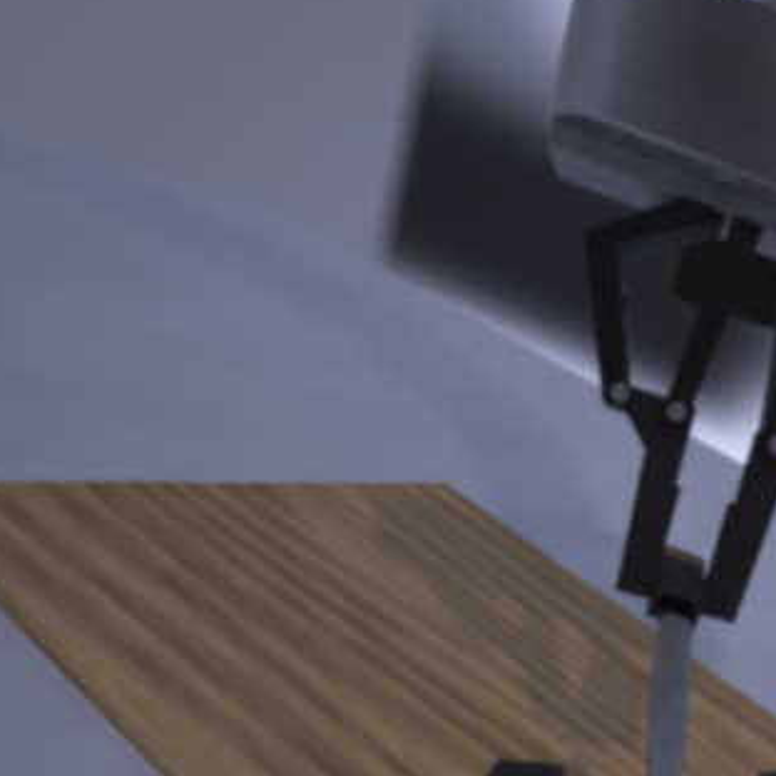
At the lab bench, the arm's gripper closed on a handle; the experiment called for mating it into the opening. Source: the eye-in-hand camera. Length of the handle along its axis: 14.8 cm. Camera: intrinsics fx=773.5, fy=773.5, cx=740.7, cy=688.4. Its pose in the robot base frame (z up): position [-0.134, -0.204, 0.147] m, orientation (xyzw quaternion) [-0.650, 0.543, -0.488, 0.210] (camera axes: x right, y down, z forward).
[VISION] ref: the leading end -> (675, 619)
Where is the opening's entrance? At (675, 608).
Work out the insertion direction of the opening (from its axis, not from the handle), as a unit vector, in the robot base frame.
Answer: [0.99, -0.06, -0.10]
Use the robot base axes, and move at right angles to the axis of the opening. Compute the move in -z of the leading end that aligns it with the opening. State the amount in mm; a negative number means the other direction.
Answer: -0.6
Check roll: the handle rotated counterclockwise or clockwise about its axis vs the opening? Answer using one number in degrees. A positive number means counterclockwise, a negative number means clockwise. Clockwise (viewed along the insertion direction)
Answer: 0
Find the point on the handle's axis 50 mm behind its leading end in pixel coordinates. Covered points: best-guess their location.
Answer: (670, 695)
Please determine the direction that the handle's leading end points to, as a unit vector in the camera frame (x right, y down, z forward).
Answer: [-0.06, -0.39, 0.92]
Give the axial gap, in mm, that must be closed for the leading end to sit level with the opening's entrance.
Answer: 7.5 mm
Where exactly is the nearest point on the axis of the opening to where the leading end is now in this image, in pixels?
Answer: (674, 617)
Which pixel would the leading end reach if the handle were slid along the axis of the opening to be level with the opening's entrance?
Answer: (676, 611)
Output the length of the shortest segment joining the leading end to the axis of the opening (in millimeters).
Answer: 0.7 mm
